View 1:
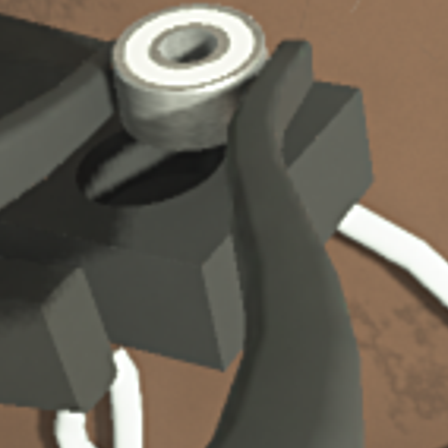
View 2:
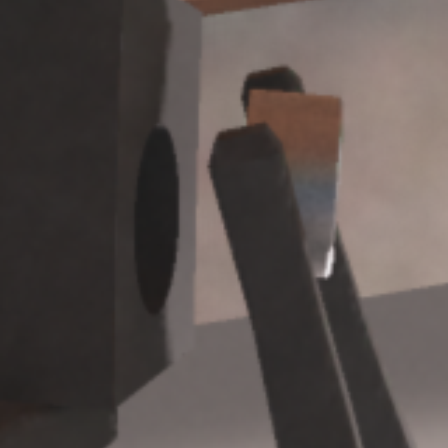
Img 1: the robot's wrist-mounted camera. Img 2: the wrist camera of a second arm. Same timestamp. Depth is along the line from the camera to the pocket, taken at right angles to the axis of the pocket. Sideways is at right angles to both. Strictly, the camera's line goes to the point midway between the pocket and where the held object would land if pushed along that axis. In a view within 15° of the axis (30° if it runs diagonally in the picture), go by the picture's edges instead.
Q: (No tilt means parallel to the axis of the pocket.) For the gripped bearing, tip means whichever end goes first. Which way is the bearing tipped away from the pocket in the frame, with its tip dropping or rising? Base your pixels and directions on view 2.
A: rising

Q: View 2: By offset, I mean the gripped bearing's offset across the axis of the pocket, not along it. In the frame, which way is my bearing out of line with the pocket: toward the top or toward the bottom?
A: top

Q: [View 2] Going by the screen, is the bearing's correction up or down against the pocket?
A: The correction is down on the screen.

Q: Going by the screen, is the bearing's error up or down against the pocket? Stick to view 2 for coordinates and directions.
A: The error is up on the screen.

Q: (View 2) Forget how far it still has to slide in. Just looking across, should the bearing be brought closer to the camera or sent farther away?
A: closer

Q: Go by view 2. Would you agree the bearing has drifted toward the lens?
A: No

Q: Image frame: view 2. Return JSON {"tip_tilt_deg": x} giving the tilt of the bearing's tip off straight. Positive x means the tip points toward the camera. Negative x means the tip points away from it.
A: {"tip_tilt_deg": 8}

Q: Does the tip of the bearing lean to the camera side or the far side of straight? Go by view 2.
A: It leans to the camera side, by 8°.

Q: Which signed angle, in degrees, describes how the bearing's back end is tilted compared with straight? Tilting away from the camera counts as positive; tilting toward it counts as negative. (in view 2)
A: +8°
